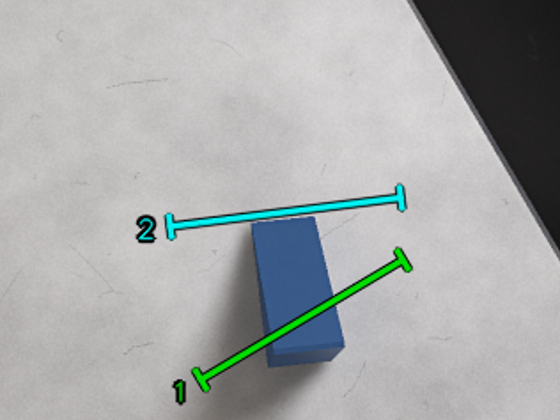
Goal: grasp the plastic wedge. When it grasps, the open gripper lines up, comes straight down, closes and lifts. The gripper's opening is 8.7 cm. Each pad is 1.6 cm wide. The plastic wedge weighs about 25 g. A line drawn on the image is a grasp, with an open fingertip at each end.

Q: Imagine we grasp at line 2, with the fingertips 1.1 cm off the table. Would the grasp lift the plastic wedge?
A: No.
